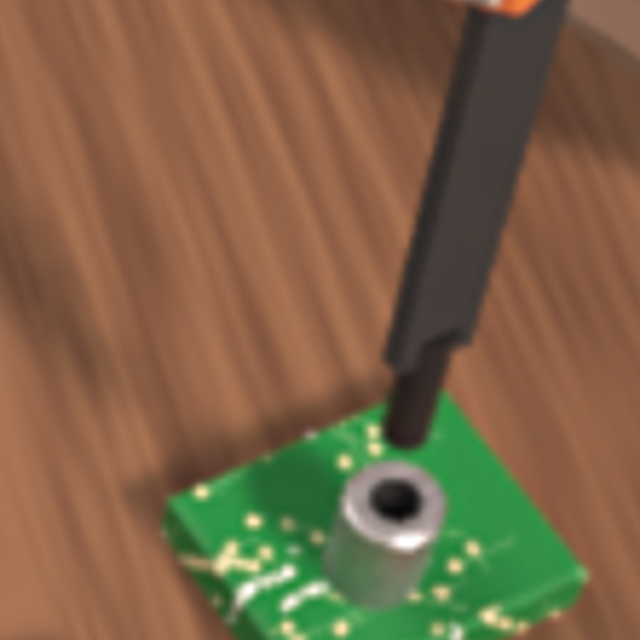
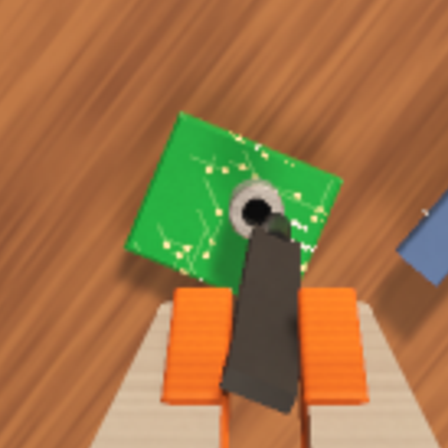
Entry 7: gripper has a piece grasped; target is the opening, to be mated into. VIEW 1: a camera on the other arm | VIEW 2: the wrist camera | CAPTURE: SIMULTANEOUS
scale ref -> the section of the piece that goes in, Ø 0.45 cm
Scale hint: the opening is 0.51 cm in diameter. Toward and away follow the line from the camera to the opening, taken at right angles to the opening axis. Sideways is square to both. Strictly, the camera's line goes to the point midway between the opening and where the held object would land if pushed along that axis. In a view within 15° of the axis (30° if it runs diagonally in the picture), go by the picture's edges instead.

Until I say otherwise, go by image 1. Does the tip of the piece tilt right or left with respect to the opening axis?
Right
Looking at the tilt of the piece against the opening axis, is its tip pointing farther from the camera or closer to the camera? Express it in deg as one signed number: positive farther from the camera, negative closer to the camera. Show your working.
Tip at (404, 433)
30 mm back along its center line: (475, 169)
If it were straight, that would be at (487, 196)
The difference has a component of 24.3 px farther from the camera
At about 9.89 px/mm, that's 24.3 / 9.89 = 2.5 mm
Its tail end leans asin(2.5 / 30) = 5° that way, so its tip points closer to the camera
Answer: -5
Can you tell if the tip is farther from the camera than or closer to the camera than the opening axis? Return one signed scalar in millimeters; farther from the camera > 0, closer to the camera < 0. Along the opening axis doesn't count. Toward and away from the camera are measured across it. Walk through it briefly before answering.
Tip at (404, 433), opening at (396, 500)
Gap along the axis ≈ 12.6 mm
Pushed straight in, it lands at (374, 517)
Its miss has a component of 22.8 px closer to the camera
Scale that way ≈ 8.93 px/mm
Offset = 22.8 / 8.93 = 2.6 mm
Answer: -2.6
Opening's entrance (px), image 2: (256, 213)
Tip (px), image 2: (276, 226)
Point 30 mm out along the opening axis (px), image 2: (261, 239)
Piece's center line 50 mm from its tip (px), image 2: (266, 314)
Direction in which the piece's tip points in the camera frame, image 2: [0.03, -0.16, 0.99]
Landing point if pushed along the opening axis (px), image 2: (273, 215)
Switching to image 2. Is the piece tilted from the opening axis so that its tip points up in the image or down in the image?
Up
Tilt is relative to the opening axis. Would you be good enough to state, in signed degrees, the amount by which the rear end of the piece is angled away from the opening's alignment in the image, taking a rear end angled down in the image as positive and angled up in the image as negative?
+4°
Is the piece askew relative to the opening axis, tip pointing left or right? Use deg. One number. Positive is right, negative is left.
4
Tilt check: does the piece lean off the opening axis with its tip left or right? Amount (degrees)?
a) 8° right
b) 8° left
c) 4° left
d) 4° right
d
